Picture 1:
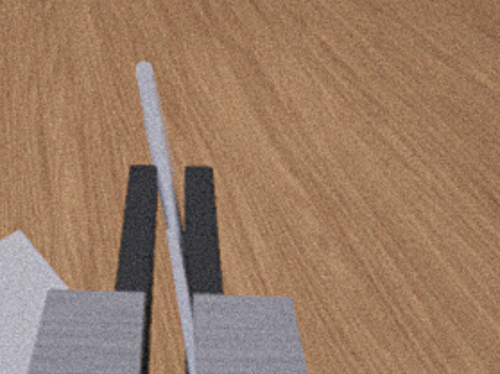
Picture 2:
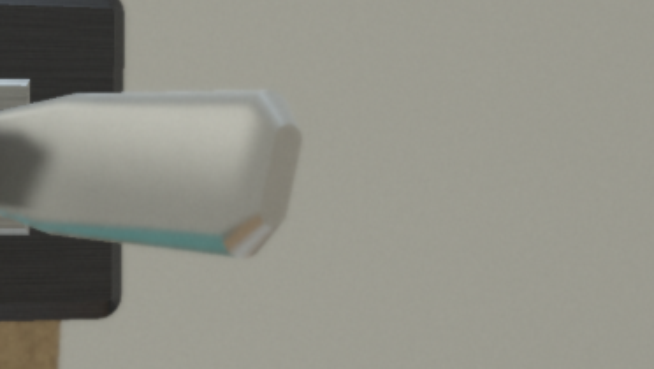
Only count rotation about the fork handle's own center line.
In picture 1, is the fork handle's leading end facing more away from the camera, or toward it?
away
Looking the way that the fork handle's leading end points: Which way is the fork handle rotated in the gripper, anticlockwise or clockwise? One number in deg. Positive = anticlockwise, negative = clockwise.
13.4
